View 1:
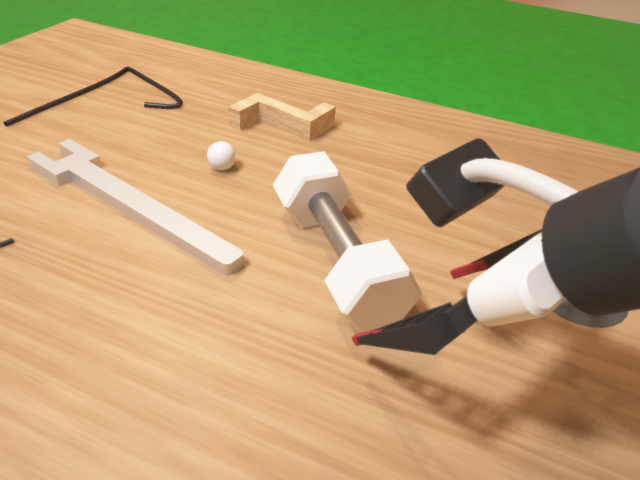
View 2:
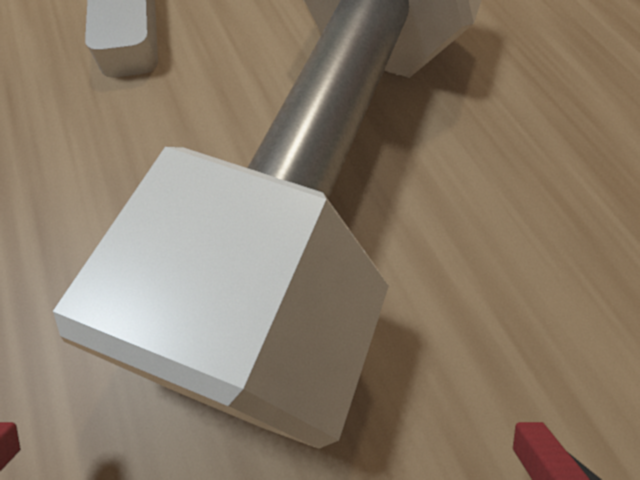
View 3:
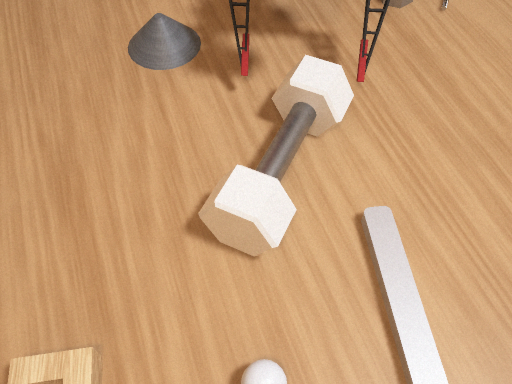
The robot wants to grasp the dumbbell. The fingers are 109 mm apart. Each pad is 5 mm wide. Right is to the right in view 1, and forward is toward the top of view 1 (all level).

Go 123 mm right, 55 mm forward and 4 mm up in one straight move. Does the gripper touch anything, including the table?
No
